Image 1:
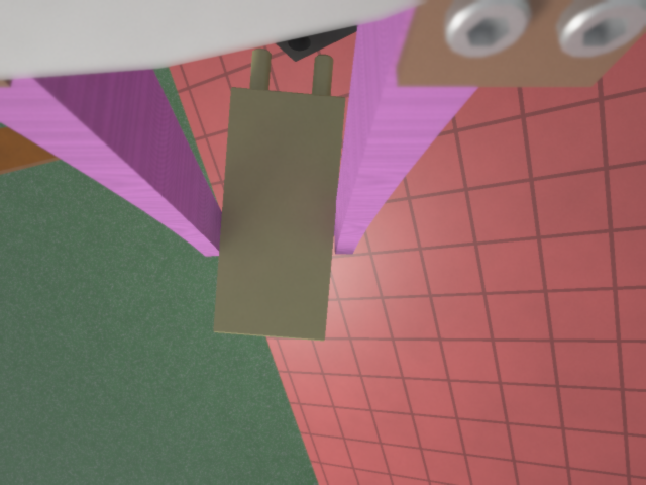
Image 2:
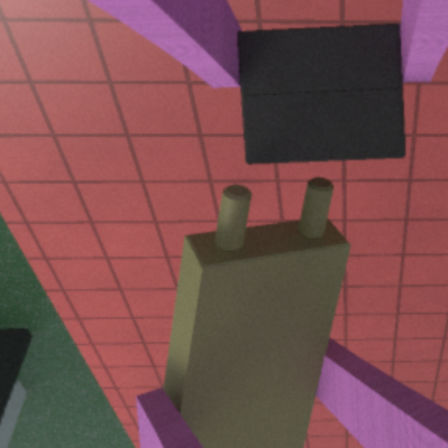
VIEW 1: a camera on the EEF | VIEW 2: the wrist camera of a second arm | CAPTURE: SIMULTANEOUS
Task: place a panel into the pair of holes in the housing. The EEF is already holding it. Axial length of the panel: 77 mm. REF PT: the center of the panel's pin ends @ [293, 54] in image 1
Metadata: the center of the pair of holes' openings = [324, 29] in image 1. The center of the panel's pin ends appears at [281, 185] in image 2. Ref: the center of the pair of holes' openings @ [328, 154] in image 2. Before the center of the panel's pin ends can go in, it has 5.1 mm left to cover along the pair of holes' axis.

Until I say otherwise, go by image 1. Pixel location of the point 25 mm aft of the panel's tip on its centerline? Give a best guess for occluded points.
[285, 145]

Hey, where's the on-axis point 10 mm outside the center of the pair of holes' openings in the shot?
[325, 60]

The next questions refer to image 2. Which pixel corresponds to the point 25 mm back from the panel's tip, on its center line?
[260, 295]

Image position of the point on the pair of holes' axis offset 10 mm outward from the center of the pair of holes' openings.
[331, 206]

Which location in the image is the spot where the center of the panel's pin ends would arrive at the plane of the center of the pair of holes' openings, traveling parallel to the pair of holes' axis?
[279, 159]

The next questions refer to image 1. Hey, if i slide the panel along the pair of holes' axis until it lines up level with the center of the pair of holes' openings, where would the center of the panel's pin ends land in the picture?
[293, 38]

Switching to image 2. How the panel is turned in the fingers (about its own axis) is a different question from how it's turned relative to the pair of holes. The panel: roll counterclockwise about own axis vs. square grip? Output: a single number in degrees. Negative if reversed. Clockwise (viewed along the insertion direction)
1

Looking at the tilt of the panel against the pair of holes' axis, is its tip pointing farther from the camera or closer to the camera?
Closer

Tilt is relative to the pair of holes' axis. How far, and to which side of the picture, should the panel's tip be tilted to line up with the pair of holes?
13° to the left

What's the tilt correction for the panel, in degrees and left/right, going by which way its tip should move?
13° left

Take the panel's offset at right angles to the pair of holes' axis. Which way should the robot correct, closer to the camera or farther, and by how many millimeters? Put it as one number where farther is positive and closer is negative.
+1 mm

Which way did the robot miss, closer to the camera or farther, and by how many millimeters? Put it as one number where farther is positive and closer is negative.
-1 mm

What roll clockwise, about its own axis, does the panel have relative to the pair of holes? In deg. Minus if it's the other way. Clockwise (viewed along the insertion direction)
35

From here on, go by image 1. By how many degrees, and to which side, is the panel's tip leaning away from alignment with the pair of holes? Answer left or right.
6 degrees, right

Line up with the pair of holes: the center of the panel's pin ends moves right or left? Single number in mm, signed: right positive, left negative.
9

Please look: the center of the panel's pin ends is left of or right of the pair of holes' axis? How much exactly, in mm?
9 mm left
